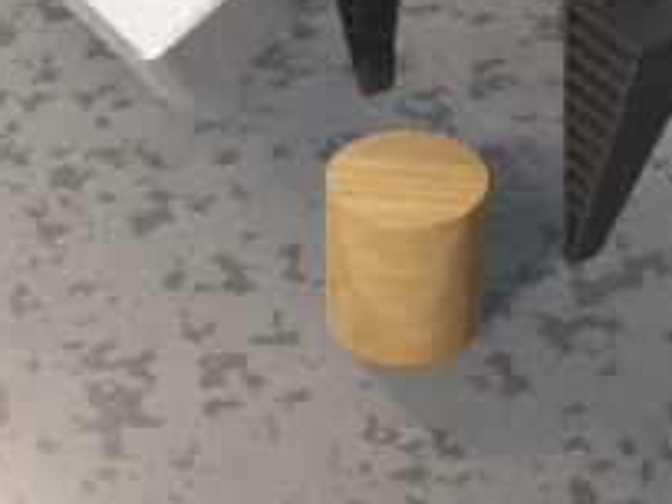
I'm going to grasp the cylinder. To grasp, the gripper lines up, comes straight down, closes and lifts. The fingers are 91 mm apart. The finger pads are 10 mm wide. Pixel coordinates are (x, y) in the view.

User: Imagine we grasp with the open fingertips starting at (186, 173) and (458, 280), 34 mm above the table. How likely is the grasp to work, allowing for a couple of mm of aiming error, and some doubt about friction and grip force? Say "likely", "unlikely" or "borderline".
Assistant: borderline
